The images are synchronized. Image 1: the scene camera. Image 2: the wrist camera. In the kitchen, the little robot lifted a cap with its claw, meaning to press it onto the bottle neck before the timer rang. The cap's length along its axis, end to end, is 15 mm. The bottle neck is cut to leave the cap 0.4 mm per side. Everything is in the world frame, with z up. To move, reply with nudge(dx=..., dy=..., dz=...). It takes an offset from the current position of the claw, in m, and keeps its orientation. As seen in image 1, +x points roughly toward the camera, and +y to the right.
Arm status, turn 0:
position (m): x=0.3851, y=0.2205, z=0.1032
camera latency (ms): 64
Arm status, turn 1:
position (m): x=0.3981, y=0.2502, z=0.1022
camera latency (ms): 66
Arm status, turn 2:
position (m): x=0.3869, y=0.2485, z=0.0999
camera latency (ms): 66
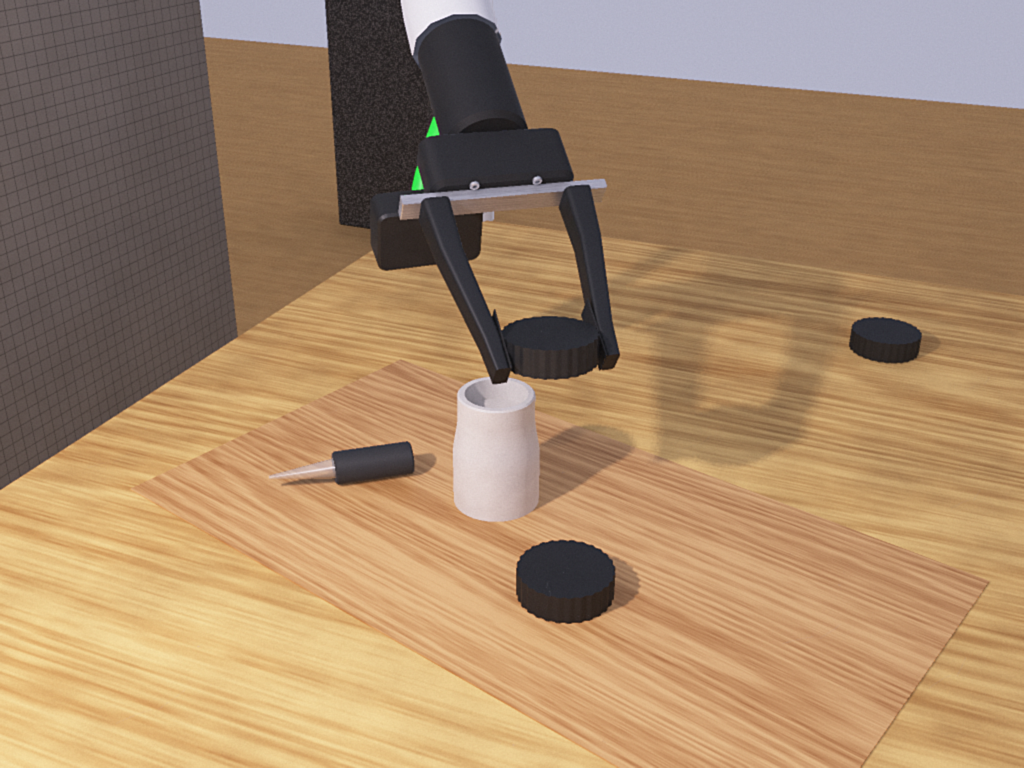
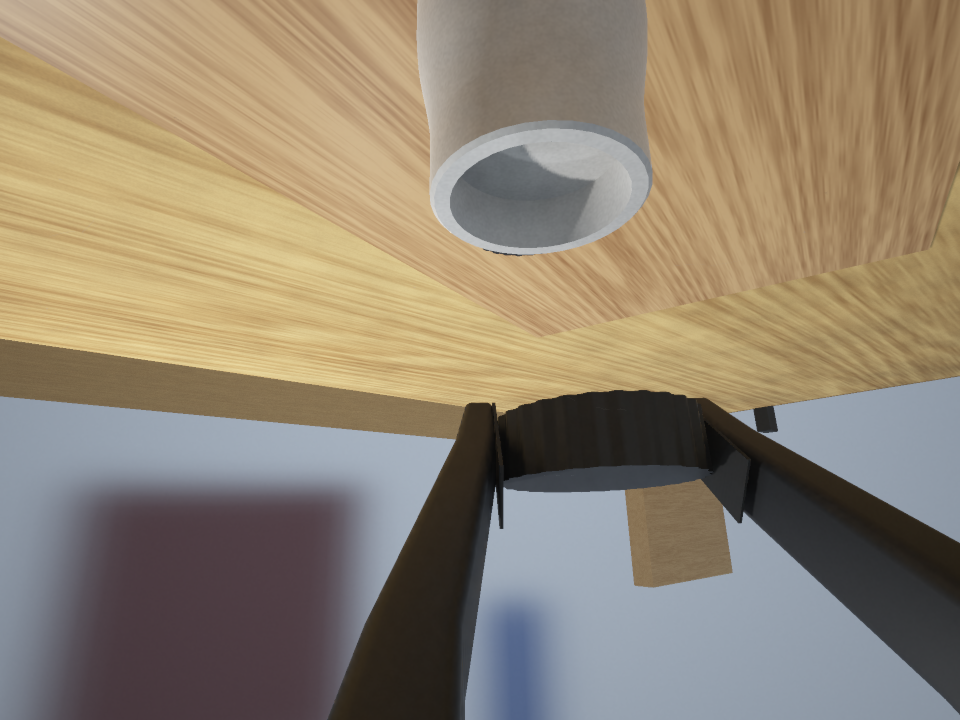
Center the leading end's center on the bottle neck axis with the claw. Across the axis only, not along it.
nudge(dx=-0.0347, dy=-0.0227, dz=0.0000)
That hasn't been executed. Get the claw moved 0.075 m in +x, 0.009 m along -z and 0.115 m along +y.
nudge(dx=0.0750, dy=0.1150, dz=-0.0090)
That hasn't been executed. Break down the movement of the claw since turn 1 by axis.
x=-0.0112, y=-0.0017, z=-0.0023
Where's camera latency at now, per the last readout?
66 ms
